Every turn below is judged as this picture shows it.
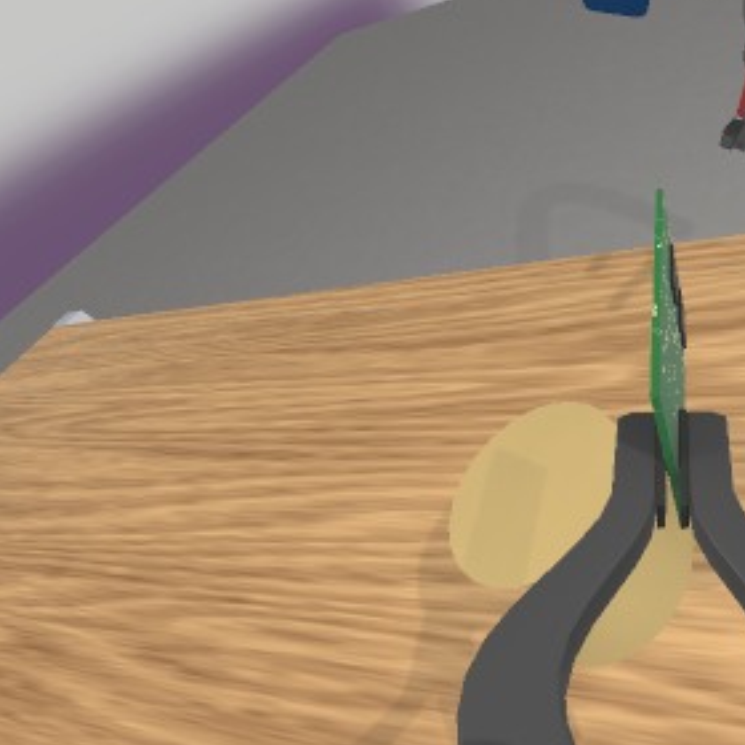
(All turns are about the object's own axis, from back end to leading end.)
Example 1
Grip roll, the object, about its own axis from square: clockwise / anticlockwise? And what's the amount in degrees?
8° anticlockwise
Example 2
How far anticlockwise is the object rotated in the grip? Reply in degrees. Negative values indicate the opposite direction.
+8
